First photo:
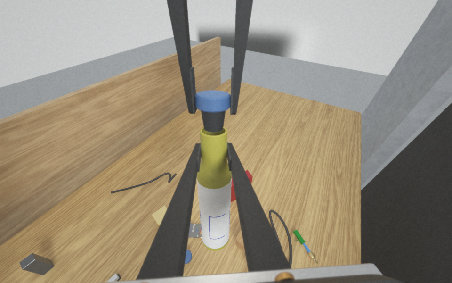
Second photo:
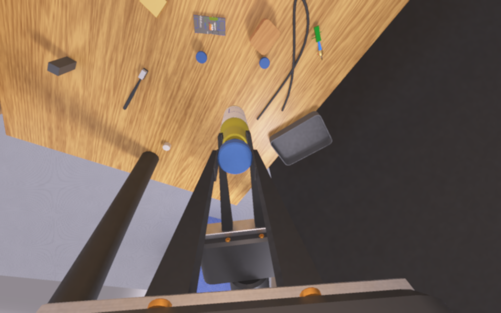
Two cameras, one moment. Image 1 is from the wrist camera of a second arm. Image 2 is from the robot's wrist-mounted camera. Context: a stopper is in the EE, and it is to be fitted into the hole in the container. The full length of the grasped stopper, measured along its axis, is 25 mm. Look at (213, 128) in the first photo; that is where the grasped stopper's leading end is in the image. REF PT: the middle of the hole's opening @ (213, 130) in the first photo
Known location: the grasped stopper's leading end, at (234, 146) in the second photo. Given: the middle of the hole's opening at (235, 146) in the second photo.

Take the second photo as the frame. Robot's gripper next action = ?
It's lined up and straight, so push it straight in.
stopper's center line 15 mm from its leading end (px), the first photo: (213, 108)
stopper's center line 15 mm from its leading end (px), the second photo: (235, 153)
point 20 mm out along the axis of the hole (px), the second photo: (235, 155)
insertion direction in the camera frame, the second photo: [-0.08, -0.39, 0.92]
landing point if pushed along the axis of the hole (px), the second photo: (234, 146)
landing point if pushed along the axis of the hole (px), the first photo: (213, 130)
